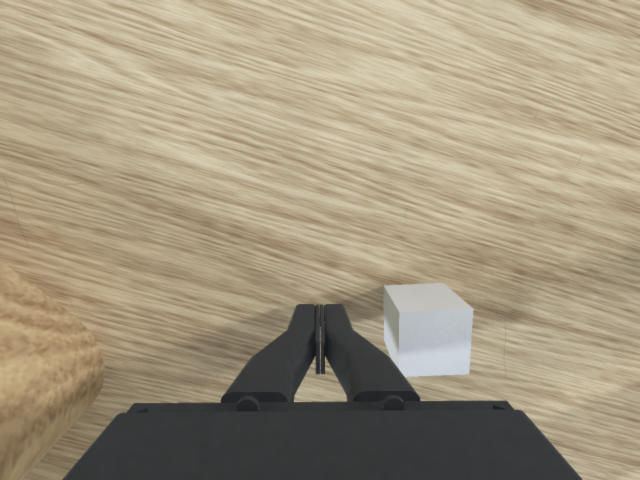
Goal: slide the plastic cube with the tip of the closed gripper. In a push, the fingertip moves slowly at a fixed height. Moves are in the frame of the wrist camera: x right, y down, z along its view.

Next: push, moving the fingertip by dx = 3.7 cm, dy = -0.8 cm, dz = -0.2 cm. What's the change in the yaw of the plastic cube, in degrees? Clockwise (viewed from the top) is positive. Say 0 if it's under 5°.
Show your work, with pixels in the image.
The push goes from (319, 317) to (402, 300).
In the image, it goes mostly right.
The center of mass is at (422, 326). Projected to the push's height, it's at (416, 316).
The push's line passes above the center of mass.
Pushing right, above the center of mass, turns it clockwise.
Answer: 16
